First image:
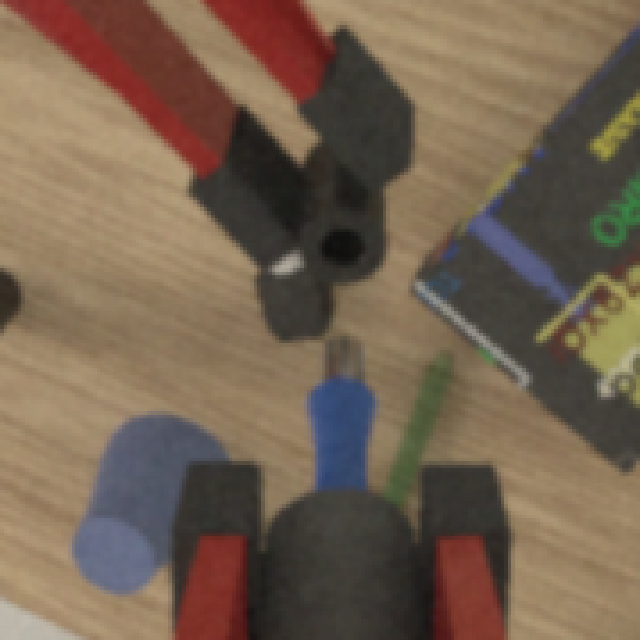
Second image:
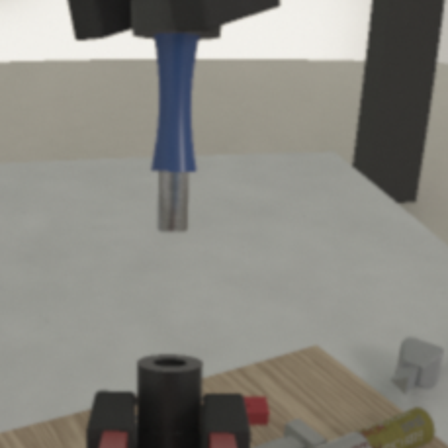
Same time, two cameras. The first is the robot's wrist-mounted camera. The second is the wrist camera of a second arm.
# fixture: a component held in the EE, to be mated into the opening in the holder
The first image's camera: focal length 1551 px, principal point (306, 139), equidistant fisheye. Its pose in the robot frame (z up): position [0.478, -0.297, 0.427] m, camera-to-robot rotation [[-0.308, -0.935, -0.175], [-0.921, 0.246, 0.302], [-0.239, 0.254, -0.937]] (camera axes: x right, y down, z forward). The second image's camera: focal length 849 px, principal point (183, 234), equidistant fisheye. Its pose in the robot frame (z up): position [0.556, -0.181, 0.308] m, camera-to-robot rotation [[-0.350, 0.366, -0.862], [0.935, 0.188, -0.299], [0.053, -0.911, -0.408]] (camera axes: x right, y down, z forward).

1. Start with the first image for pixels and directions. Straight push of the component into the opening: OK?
Yes. It's lined up and straight, so push it straight in.
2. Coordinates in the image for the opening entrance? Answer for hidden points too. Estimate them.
(342, 248)
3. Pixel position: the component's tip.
(342, 352)
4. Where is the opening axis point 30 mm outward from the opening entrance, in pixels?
(342, 367)
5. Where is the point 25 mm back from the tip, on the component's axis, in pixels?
(341, 472)
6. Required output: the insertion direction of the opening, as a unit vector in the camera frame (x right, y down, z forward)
[0.02, -0.46, 0.89]
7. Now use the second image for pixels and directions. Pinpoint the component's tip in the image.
(172, 230)
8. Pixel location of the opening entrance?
(169, 362)
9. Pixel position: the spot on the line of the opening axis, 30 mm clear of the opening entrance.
(172, 213)
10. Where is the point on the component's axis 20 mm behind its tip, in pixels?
(174, 128)
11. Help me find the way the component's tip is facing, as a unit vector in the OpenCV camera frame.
[-0.02, 0.99, 0.12]
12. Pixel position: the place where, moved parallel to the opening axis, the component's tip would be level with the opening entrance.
(169, 362)
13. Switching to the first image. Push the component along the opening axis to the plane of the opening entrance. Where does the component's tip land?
(342, 248)
